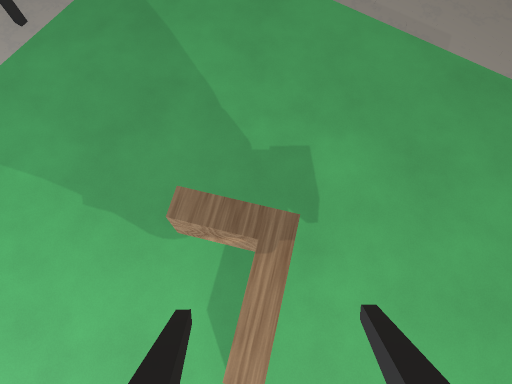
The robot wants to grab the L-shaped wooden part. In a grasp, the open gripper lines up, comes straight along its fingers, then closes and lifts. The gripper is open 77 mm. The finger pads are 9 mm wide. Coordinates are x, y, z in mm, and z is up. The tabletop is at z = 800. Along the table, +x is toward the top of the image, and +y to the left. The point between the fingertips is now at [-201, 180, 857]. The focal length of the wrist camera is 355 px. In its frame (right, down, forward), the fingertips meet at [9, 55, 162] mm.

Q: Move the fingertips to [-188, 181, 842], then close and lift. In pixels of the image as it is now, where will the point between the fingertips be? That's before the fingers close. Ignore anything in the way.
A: [271, 289]

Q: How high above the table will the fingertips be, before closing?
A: 42 mm

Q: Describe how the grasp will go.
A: The fingers miss it, and close on air.

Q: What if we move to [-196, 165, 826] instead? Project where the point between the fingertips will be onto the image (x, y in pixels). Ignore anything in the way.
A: [300, 306]

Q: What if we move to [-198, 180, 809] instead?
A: [271, 313]

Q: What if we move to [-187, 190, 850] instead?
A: [253, 284]

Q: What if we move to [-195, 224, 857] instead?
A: [180, 300]
